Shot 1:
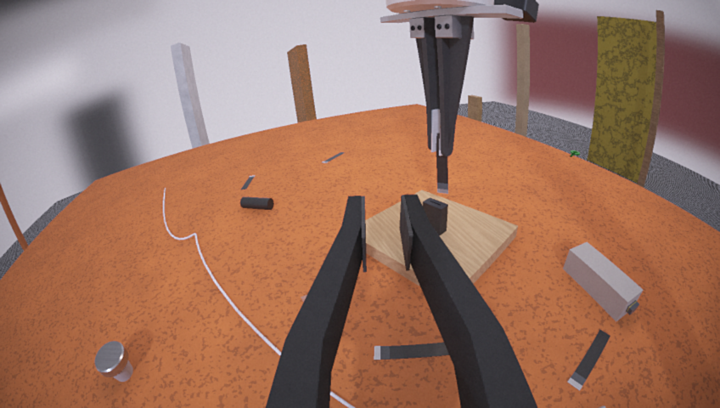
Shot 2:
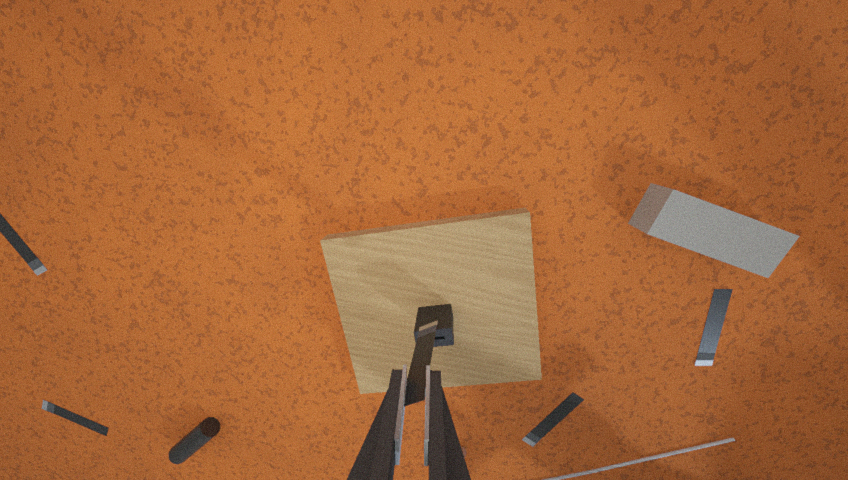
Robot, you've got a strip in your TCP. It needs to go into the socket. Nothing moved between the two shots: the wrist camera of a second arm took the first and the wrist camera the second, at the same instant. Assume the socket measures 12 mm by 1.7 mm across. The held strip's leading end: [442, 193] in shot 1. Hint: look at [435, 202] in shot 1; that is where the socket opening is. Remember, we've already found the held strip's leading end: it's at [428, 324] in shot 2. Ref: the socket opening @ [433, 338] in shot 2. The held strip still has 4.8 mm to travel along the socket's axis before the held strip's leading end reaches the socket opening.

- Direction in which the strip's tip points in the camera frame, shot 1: [0.13, 0.89, 0.43]
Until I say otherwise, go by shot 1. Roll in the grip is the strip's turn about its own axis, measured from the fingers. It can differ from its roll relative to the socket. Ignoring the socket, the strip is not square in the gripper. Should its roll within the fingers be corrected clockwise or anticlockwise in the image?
Clockwise
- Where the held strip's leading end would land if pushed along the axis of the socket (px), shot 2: [429, 319]
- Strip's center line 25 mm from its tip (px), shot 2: [422, 352]
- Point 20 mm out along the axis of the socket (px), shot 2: [431, 361]
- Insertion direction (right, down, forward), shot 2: [0.07, -0.31, 0.95]
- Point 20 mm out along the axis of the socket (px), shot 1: [435, 182]
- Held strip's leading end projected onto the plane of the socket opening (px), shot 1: [442, 197]
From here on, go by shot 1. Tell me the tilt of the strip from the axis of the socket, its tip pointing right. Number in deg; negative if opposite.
+2
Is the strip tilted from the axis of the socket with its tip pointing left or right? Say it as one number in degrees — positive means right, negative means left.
+2
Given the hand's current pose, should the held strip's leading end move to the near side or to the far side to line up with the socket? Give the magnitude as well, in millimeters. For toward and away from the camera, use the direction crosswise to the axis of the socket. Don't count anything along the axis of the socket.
11 mm to the near side
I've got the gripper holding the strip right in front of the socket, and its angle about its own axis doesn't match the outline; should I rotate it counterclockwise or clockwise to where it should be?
Rotate it 18° clockwise.
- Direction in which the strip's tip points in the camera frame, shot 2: [0.12, -0.31, 0.94]
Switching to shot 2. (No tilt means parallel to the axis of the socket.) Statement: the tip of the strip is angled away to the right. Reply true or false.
true
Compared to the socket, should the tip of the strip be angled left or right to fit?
Left.
